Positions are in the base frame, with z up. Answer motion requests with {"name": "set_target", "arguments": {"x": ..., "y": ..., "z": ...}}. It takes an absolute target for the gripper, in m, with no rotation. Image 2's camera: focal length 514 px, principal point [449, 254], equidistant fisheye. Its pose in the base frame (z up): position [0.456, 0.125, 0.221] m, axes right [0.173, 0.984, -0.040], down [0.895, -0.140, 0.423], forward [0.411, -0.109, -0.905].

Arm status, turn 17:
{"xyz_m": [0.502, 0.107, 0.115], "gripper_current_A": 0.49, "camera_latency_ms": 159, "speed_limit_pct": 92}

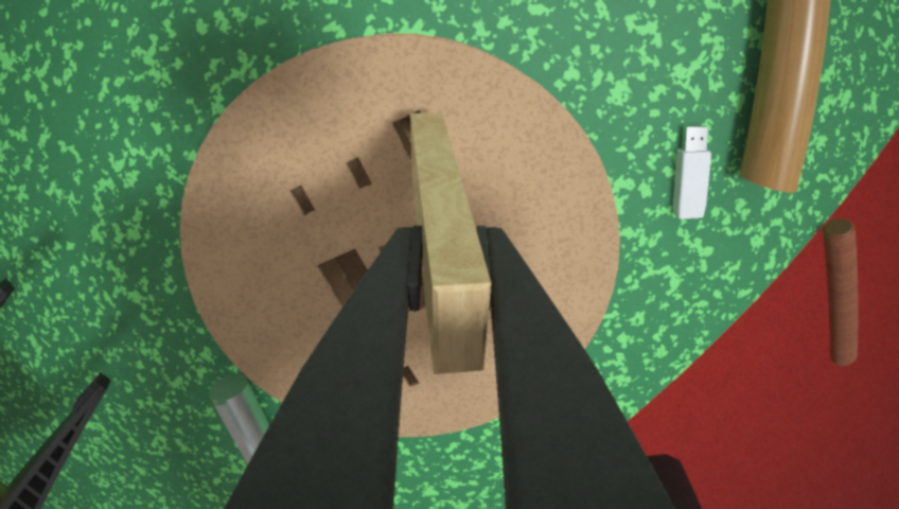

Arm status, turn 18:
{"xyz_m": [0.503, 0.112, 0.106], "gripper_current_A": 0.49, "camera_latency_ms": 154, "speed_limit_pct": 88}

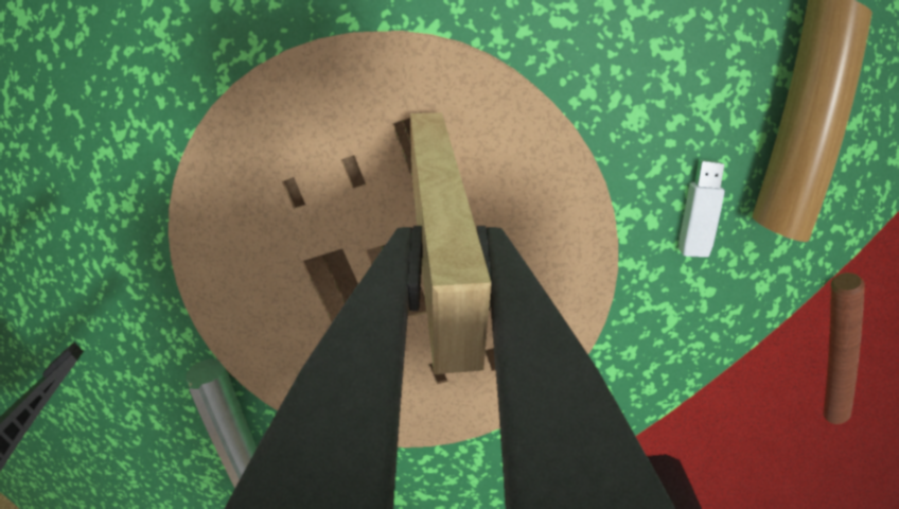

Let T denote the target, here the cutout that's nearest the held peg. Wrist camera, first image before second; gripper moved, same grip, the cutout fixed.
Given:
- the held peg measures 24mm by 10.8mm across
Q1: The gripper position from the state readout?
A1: [0.503, 0.112, 0.106]

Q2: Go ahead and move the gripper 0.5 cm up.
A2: {"name": "set_target", "arguments": {"x": 0.503, "y": 0.112, "z": 0.111}}

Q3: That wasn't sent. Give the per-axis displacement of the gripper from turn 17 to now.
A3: [0.001, 0.005, -0.009]
